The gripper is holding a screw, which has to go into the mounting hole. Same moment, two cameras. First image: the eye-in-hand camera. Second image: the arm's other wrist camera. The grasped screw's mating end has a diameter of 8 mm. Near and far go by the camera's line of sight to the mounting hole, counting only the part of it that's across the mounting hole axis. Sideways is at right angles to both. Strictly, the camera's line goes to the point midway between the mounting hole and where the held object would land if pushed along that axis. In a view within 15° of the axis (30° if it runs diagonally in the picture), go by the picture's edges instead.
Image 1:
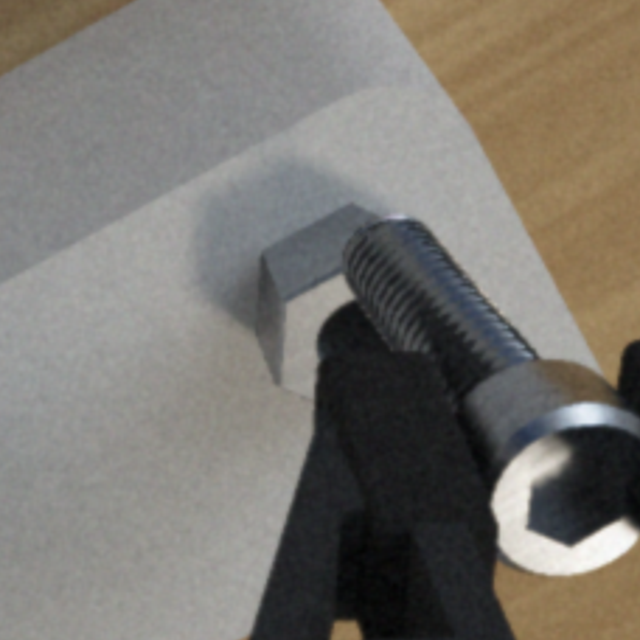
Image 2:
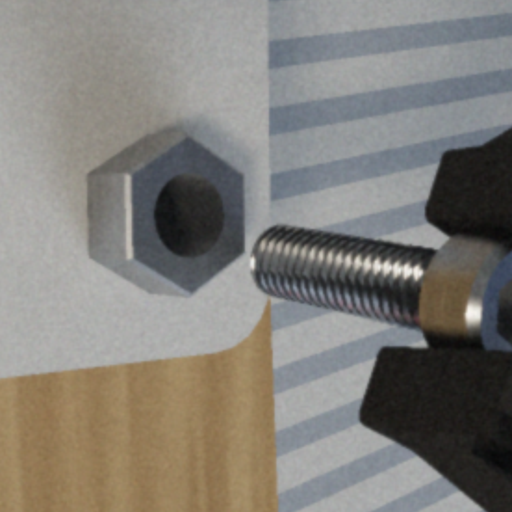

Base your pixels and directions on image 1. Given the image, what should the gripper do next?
Tilt the screw's rear end 5.1 degrees left, pivoting on its tip. Move the screw 4 mm left and 9 mm away from the camera. Then push it straight in.
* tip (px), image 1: (388, 257)
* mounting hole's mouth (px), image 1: (368, 340)
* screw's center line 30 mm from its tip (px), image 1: (557, 475)
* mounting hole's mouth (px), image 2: (190, 215)
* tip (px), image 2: (276, 260)
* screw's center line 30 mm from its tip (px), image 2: (497, 304)
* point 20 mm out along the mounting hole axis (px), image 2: (317, 218)
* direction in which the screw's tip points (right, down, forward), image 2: [-0.69, -0.15, 0.70]
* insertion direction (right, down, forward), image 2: [-0.68, -0.07, 0.73]
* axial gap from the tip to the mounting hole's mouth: 3 mm
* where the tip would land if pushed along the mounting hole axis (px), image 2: (257, 258)
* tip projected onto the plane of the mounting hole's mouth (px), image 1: (376, 235)
